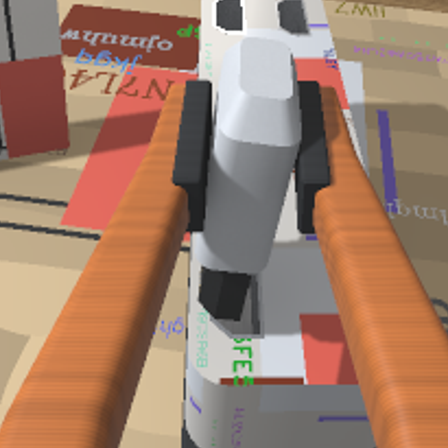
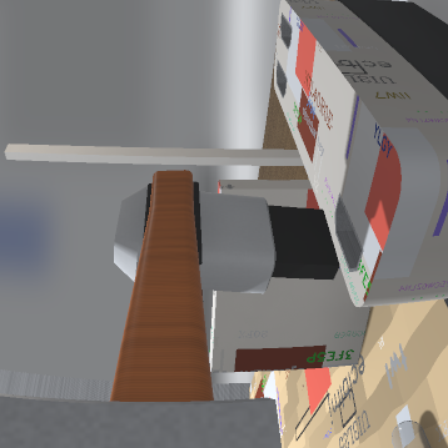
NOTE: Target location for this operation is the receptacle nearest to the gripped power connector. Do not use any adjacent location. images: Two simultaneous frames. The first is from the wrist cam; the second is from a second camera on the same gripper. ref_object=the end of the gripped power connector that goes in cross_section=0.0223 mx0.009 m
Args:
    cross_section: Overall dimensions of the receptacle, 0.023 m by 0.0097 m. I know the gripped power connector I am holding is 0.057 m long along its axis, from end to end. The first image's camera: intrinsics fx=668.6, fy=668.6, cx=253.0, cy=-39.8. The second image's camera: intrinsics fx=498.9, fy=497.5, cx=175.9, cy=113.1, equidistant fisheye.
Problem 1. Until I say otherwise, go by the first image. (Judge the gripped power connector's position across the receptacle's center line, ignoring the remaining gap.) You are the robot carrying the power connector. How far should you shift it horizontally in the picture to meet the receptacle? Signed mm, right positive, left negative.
+3.6 mm
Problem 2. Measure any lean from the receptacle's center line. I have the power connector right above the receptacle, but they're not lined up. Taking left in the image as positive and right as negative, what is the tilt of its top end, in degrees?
-6°
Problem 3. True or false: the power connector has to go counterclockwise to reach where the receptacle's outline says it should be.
True.
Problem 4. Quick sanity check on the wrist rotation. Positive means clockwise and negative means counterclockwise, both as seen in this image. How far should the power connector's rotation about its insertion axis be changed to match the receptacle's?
-3°
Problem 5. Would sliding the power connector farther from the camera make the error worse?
No
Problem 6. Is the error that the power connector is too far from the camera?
No
